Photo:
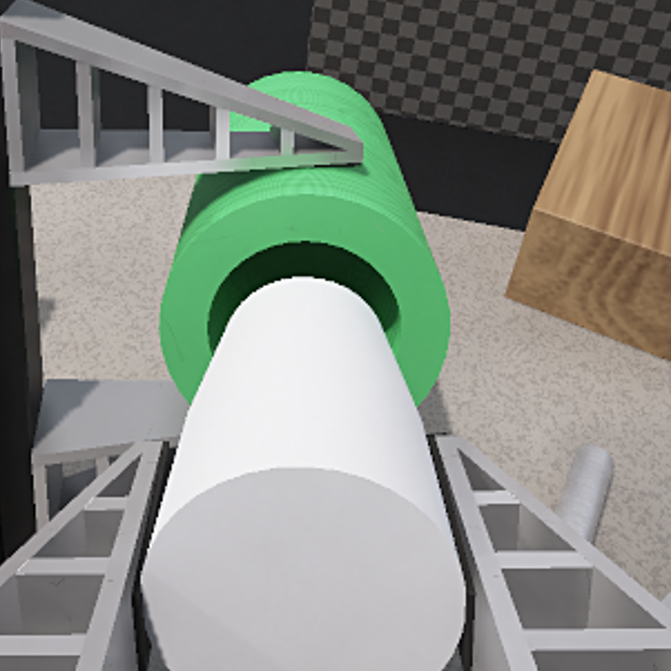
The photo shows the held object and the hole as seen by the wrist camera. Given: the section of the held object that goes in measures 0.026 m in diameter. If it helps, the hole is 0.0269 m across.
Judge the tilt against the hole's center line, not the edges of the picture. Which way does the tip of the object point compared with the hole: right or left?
Right
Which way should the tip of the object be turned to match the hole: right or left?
Left
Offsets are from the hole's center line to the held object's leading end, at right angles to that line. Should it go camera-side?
No.
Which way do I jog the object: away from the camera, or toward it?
away
